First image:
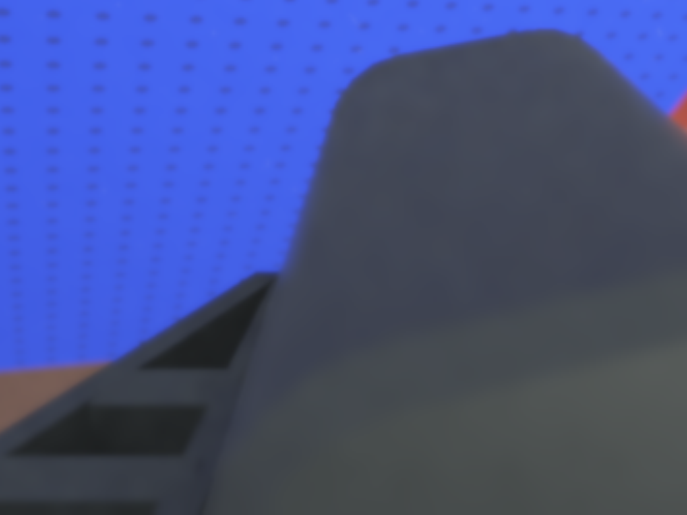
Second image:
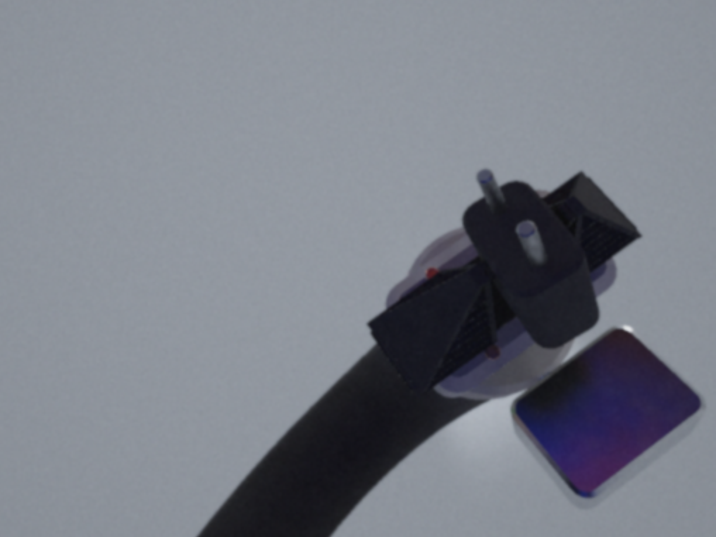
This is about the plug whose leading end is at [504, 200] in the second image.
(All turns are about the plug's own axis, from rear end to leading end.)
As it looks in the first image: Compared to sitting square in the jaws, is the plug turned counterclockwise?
Yes
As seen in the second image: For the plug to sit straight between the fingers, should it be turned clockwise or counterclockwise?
Counterclockwise
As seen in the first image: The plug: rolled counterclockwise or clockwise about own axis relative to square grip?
Counterclockwise
